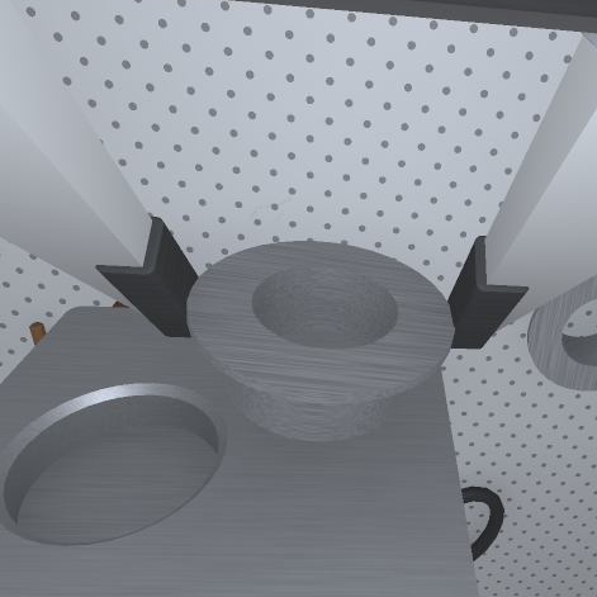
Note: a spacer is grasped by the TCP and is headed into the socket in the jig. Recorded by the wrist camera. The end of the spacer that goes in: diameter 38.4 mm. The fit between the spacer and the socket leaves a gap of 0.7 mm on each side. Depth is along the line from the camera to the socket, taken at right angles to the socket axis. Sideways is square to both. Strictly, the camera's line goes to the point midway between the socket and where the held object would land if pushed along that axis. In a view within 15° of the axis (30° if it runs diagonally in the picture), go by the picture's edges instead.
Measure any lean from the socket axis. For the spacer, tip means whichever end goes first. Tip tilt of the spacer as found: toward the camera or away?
As found, the tip is tilted 4° away from the camera.

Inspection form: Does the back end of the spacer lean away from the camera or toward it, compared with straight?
The back end leans 4° toward the camera.

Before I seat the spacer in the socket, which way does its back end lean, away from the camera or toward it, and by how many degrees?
Toward the camera, by 4 degrees.

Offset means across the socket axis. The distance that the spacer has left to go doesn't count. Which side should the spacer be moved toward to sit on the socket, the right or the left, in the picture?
left

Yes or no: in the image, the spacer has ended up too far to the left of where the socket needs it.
No

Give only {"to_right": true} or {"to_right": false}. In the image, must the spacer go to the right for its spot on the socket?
{"to_right": false}

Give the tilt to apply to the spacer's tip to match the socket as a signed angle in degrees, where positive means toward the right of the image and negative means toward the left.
+4°
